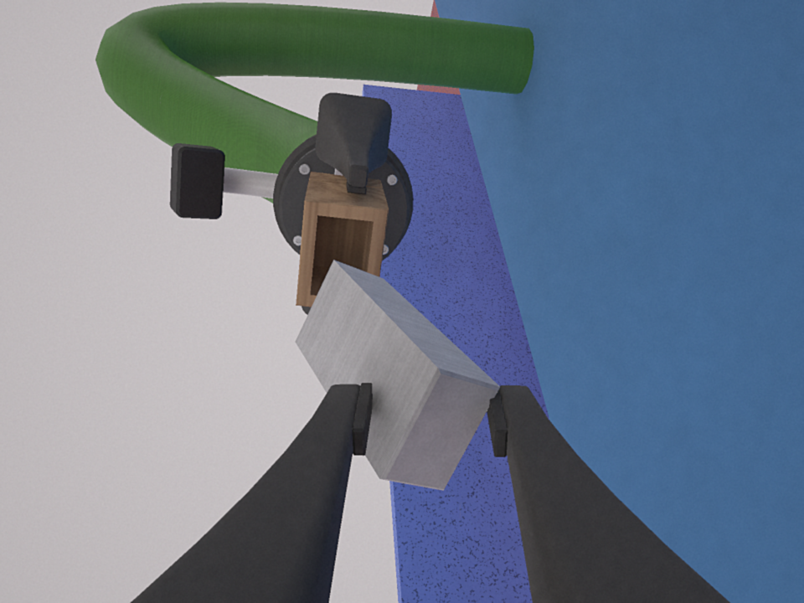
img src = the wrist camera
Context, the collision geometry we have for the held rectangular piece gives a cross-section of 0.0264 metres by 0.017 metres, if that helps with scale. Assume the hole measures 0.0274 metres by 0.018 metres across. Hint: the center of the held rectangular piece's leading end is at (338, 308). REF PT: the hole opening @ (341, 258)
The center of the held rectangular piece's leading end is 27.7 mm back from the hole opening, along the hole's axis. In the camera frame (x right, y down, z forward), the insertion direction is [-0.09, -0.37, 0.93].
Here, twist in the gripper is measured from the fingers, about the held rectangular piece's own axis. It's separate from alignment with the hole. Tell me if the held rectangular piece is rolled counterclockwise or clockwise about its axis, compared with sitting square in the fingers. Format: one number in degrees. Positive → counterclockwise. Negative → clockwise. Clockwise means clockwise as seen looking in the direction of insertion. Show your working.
Across its tip, its midline runs from (321, 345) to (357, 270)
Square in the fingers, that would run from (341, 346) to (336, 269)
So it's rolled about 30° clockwise
=> -30
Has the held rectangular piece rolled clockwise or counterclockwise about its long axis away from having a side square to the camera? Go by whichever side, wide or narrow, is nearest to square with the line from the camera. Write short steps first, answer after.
Across its tip, its midline runs from (321, 345) to (357, 270)
Square to the camera, that would run from (305, 336) to (371, 281)
So it's rolled about 28° counterclockwise
=> Counterclockwise
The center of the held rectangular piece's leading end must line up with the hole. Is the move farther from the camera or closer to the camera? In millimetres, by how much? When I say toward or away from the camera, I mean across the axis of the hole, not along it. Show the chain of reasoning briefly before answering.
Tip at (338, 308), hole at (341, 258)
Gap along the axis ≈ 27.7 mm
Pushed straight in, it lands at (339, 276)
Its miss has a component of 17.4 px farther from the camera
Scale that way ≈ 2.87 px/mm
Offset = 17.4 / 2.87 = 6.1 mm
=> 6.1 mm closer
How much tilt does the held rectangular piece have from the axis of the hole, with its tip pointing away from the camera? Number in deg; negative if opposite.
-2
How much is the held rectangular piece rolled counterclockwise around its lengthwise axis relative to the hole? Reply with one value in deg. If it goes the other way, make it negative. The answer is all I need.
-20
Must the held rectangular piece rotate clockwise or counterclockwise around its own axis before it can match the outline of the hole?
Counterclockwise
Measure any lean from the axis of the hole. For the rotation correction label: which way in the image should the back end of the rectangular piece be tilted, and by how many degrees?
Left, 19°
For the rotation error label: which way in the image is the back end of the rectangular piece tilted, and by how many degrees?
Right, 19°
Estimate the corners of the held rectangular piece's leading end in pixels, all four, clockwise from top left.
(334, 262), (379, 279), (343, 352), (297, 339)
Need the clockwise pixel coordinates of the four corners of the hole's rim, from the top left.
(317, 215), (373, 221), (363, 300), (310, 294)
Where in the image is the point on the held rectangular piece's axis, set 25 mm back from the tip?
(370, 346)
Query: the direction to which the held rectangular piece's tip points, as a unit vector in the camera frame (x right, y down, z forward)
[-0.41, -0.37, 0.83]
